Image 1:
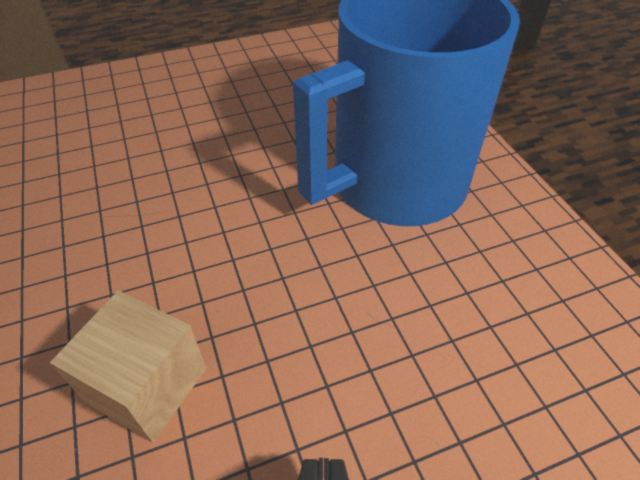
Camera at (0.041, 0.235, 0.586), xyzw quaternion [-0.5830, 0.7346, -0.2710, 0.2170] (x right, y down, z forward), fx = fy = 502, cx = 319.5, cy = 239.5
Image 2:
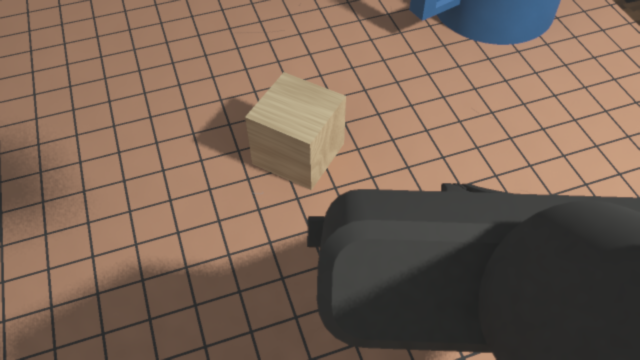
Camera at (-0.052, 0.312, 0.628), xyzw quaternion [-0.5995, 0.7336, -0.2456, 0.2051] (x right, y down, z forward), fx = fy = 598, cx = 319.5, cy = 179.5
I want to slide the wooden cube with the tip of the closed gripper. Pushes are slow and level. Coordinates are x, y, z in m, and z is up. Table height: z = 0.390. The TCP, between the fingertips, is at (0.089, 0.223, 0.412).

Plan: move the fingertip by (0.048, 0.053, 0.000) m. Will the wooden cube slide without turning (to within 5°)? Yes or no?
Yes

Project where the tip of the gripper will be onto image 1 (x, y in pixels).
(155, 374)

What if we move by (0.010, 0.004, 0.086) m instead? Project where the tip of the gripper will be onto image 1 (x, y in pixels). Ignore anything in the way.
(293, 303)

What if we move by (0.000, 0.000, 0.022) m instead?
(323, 449)
